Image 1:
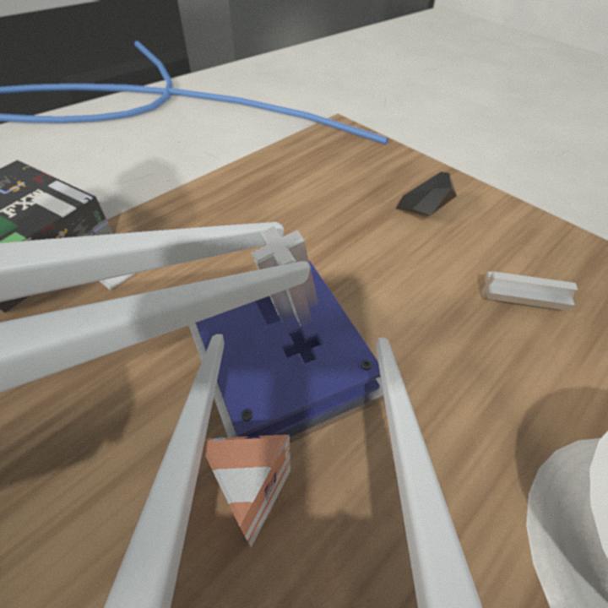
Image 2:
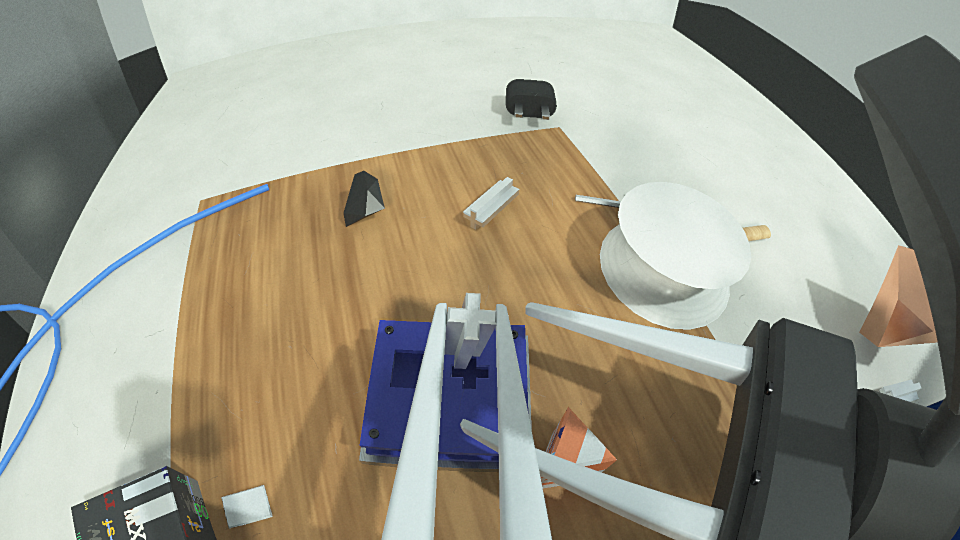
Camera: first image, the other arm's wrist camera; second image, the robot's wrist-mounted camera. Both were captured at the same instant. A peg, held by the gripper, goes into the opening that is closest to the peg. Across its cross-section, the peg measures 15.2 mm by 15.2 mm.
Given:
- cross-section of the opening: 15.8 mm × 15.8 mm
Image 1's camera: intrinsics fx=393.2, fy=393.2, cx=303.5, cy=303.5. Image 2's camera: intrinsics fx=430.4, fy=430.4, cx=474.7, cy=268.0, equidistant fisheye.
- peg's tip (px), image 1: (298, 309)
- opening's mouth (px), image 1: (302, 345)
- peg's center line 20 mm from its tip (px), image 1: (289, 281)
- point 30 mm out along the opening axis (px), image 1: (303, 298)
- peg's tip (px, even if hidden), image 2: (460, 350)
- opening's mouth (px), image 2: (470, 371)
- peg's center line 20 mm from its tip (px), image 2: (465, 335)
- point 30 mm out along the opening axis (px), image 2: (470, 336)
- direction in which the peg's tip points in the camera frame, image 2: [-0.12, 0.44, 0.89]
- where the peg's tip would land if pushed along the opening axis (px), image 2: (460, 371)
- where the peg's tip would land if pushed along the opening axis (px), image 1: (297, 338)

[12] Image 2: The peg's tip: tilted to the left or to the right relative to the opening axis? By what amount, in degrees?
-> 6 deg left

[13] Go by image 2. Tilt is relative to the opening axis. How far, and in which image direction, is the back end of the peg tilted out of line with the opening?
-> 6° to the right

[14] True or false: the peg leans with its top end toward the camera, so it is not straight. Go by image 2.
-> True

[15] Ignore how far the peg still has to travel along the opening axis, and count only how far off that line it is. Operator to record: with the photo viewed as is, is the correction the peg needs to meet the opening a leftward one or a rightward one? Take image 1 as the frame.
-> Rightward
